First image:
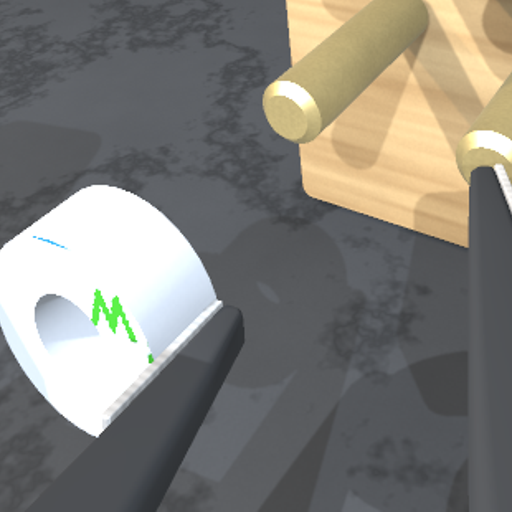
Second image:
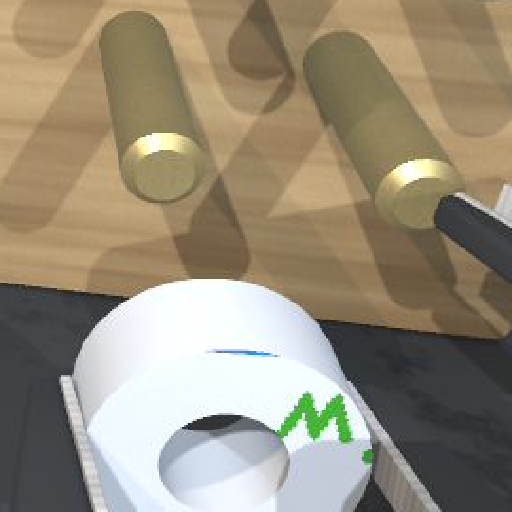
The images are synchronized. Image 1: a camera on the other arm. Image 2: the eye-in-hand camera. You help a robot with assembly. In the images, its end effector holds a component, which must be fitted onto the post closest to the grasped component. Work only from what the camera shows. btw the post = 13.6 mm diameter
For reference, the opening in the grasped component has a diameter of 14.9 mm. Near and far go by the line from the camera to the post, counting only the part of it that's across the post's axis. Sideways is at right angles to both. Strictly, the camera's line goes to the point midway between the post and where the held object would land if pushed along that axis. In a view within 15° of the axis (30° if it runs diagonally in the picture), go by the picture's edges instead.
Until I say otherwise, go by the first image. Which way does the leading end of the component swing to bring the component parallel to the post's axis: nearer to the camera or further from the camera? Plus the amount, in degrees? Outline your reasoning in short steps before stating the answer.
If it were straight, the component would be seen about 59° from end-on
It's seen about 57° from end-on
Its tail end leans 59 - 57 = 2° nearer to the camera, so its leading end points further from the camera
Final answer: Nearer, 2°
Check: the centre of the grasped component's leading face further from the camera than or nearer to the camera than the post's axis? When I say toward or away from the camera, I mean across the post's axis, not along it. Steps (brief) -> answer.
The first image: leading end at [136, 280], post at [285, 117]
The second image: leading end at [202, 385], post at [164, 175]
Let g be the gap along the axis, d the offset away from the first image's camera, and s the offset downward in the first image
s ≈ 3.2 mm
In the first image it looks 33.8 mm out along the axis: 0.72 g + 0.7 d - 0.01 s = 33.8
In the second image it looks -1.4 mm across the axis (right is positive): -0.9 d + 0.44 s = -1.4
Solving: g = 44.0 mm, d = 3.1 mm
Final answer: Further
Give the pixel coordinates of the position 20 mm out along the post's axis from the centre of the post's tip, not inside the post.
[224, 172]
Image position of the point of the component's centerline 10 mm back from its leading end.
[90, 322]
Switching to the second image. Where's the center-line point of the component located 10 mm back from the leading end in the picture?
[217, 440]
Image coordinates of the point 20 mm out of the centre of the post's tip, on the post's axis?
[181, 246]
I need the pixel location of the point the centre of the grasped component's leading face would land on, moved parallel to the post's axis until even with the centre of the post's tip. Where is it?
[160, 198]
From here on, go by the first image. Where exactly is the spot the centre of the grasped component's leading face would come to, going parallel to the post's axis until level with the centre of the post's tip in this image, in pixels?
[288, 137]
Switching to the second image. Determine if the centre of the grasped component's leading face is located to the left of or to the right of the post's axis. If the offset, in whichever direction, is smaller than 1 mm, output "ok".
Left
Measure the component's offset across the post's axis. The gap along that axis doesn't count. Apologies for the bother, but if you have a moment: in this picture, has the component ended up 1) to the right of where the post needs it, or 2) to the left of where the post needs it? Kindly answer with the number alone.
2
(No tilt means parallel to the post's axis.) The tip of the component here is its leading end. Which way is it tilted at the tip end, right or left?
left
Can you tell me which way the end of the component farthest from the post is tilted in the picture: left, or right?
Right
